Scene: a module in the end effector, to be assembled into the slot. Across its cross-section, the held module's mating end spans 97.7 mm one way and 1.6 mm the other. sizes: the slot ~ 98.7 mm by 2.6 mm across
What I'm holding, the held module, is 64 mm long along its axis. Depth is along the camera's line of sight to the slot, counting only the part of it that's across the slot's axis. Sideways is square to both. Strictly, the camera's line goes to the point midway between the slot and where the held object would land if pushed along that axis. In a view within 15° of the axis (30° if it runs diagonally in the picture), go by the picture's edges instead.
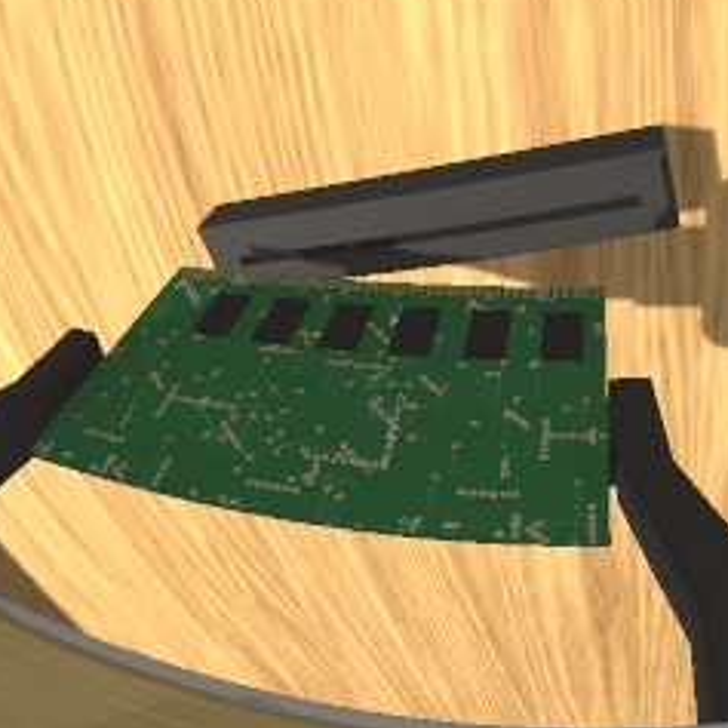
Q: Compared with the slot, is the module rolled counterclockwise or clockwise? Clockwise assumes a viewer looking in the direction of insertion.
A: clockwise
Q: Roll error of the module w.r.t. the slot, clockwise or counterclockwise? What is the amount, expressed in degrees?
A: 13° clockwise
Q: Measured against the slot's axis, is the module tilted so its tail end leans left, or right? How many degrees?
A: 0°
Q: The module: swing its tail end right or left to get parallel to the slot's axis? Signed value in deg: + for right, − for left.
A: 0
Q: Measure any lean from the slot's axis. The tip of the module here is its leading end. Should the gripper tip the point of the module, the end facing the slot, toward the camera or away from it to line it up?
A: Toward the camera
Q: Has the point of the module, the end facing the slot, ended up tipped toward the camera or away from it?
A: Away from it
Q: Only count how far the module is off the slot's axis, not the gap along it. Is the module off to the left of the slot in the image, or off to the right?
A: It's off to the left.
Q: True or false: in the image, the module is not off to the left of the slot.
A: False
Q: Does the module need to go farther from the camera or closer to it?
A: Closer to the camera, by 8 mm.
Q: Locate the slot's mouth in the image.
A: (420, 238)
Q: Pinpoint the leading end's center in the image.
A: (375, 283)
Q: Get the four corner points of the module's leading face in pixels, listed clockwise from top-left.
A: (191, 266), (592, 286), (592, 293), (192, 272)
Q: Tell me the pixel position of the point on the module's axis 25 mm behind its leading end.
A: (341, 357)
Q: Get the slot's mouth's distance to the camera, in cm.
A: 16.1 cm
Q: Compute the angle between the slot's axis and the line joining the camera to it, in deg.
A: 37
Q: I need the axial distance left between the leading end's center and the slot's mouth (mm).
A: 12
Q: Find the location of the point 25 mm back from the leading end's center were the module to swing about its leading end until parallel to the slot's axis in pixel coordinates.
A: (339, 362)
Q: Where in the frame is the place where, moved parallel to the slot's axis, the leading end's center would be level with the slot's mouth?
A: (389, 253)
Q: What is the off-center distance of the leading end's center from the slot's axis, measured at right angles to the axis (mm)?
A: 9
